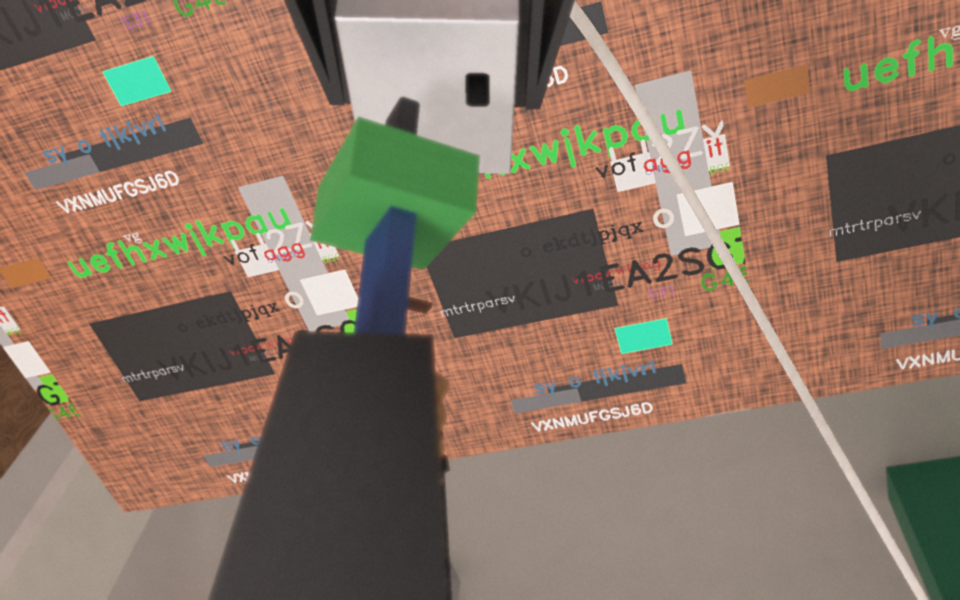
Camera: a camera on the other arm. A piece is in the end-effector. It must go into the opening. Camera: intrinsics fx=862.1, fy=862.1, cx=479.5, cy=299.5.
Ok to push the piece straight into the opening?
Not yet. Swing the piece's back end 3 deg toward the camera, pivoting on its tip. Turn it 26 deg counterclockwise, as seen from its back end. Shift the piece 11 mm right and 2 mm away from the camera. Then guide it straight in.

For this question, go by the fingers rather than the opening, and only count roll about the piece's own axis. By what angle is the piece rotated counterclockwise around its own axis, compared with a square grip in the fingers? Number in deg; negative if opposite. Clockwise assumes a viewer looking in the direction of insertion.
-26

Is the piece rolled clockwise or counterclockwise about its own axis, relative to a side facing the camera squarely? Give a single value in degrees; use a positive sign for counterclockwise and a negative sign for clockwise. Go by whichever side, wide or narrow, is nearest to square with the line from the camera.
-17
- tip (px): (402, 111)
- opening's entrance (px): (477, 90)
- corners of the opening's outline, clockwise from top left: (465, 73), (489, 73), (488, 106), (466, 106)
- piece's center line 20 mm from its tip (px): (390, 226)
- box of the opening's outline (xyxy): [465, 73, 489, 106]
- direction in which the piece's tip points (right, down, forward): [0.05, -0.90, 0.44]
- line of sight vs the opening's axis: 47 deg
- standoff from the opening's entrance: 7 mm
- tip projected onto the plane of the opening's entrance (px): (406, 74)
